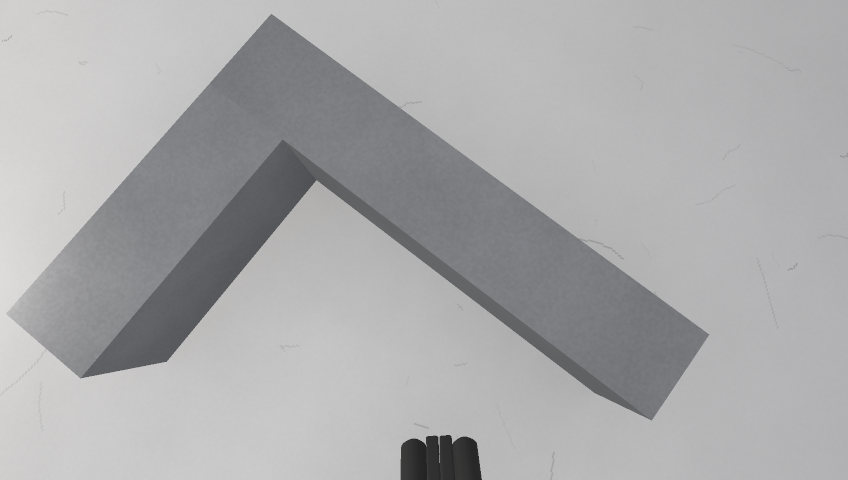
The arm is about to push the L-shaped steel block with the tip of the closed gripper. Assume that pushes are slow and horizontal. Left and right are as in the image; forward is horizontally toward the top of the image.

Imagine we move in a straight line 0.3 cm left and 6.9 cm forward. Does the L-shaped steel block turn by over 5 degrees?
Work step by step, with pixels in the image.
The push goes from (439, 465) to (427, 149).
In the image, it goes mostly up.
The center of mass is at (354, 224).
The push's line passes right of the center of mass.
Pushing up, right of the center of mass, turns it counterclockwise.
Answer: Yes.

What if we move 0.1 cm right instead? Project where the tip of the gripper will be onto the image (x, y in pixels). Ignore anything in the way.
(444, 465)

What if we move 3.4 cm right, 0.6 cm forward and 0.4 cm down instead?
(592, 430)

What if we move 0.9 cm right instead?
(480, 464)
